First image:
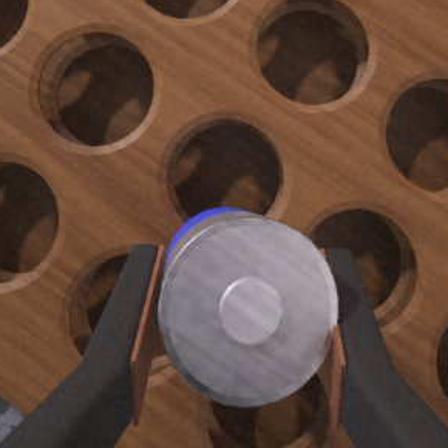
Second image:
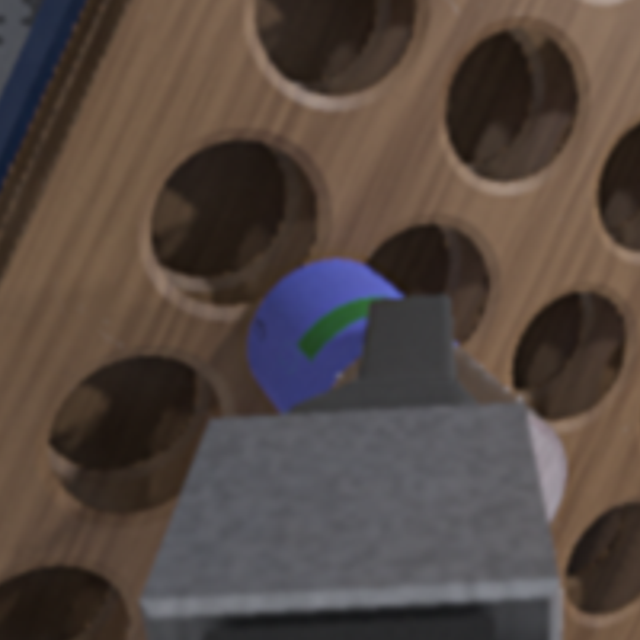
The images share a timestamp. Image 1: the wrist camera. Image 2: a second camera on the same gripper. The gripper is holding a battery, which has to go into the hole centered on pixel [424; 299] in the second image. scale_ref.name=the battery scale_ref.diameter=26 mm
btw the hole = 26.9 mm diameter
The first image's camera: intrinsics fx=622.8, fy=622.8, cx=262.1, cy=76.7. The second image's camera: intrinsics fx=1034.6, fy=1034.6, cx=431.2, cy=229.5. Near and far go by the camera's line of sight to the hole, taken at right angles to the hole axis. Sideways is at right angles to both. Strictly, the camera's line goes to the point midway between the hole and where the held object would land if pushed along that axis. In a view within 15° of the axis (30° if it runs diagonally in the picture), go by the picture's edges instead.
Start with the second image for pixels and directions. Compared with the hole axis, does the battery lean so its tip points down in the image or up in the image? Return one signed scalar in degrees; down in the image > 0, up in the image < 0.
-3
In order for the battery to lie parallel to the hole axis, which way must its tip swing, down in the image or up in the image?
down
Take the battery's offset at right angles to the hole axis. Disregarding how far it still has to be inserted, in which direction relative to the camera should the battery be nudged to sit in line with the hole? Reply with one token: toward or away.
away
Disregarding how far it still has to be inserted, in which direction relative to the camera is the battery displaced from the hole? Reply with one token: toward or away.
toward
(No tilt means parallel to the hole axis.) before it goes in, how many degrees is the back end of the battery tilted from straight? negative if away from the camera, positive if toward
-6°
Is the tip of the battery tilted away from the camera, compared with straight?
No
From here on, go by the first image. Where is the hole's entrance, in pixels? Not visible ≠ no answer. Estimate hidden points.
(225, 177)
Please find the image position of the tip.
(224, 267)
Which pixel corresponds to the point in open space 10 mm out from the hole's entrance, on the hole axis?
(223, 177)
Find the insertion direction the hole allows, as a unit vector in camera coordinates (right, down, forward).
[-0.03, 0.15, 0.99]
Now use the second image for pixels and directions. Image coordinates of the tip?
(322, 332)
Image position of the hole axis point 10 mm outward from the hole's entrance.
(452, 319)
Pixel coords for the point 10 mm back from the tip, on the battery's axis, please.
(348, 360)
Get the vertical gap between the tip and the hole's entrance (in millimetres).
1.4 mm
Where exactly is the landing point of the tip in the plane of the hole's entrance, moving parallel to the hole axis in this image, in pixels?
(319, 329)
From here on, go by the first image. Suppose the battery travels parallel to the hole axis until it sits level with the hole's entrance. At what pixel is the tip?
(224, 266)
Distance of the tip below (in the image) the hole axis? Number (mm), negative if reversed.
+19.5
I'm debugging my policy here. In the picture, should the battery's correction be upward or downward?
Upward
